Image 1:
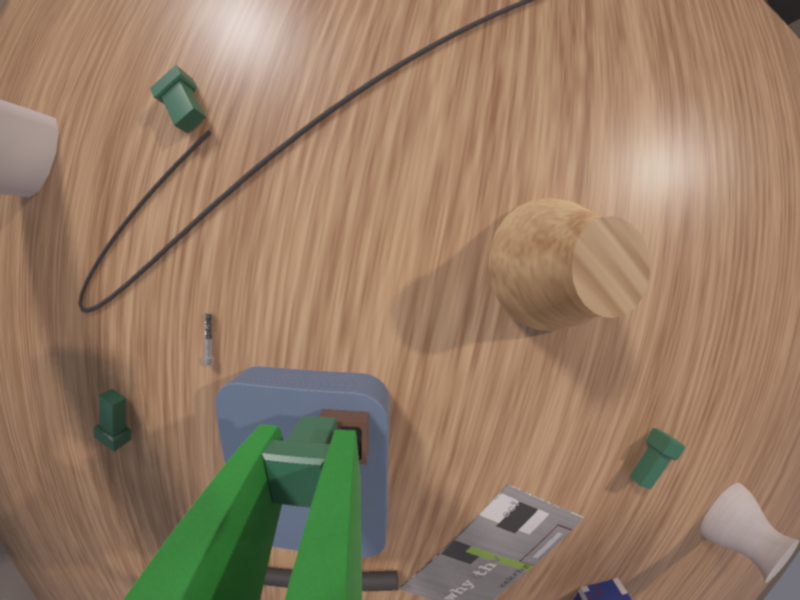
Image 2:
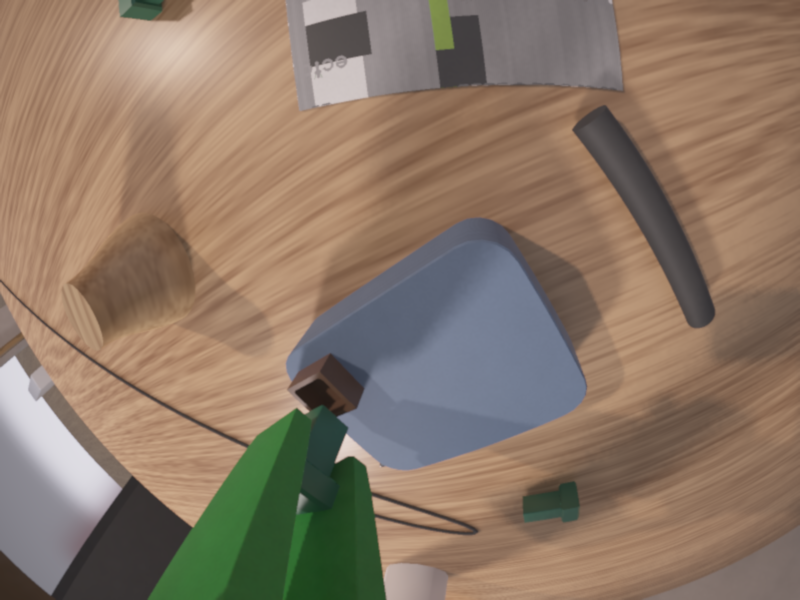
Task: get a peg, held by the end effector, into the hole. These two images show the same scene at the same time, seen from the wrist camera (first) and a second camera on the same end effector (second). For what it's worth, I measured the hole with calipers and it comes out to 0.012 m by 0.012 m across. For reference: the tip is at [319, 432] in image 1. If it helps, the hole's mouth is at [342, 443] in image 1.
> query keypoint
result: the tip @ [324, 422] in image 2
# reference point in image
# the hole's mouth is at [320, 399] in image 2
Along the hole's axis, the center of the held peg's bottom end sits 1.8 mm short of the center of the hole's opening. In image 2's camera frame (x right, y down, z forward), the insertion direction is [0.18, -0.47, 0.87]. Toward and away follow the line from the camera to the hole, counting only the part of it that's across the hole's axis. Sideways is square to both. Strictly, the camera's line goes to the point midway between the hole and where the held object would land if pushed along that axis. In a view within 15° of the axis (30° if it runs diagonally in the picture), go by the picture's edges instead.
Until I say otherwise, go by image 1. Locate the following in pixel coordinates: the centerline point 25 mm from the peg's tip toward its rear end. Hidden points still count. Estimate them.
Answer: [297, 481]
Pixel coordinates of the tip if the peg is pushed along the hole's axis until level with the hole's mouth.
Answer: [320, 430]
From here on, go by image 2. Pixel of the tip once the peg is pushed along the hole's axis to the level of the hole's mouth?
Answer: [326, 417]
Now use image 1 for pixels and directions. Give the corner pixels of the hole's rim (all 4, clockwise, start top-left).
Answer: [321, 424], [361, 427], [362, 460], [323, 458]
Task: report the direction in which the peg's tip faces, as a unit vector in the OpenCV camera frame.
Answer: [0.00, -0.11, 0.99]
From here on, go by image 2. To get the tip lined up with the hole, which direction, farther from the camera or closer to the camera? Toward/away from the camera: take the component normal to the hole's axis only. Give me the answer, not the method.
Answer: Closer
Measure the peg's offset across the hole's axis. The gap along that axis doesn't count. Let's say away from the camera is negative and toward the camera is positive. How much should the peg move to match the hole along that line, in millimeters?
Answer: +6 mm
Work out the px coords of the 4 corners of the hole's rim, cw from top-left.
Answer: [292, 391], [319, 377], [350, 407], [321, 419]
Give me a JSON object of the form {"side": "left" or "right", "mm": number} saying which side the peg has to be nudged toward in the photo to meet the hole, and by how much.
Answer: {"side": "left", "mm": 4}
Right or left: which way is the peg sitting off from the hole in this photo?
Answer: right
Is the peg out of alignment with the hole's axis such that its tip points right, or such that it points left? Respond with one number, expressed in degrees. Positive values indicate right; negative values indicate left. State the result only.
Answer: 0
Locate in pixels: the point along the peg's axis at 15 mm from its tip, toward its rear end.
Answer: [305, 462]
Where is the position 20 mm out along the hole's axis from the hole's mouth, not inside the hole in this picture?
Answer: [292, 454]
